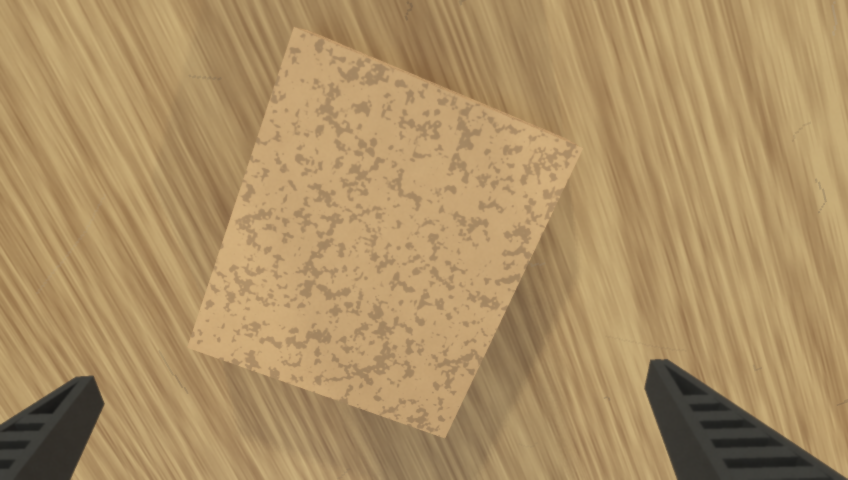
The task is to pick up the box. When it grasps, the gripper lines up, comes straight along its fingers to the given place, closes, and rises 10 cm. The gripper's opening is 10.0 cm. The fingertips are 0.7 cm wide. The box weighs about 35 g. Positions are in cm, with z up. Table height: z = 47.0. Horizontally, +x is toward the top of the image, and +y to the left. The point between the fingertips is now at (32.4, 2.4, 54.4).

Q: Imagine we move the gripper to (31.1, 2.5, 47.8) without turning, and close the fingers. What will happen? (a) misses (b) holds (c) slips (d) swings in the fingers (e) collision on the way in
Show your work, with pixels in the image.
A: Open fingertips: (212, 315) and (559, 305)
Their height above the table: 0.8 cm
Way in: a finger hits the box at (200, 352).
Answer: e

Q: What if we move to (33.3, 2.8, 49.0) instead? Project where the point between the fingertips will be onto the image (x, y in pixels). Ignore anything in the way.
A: (370, 249)
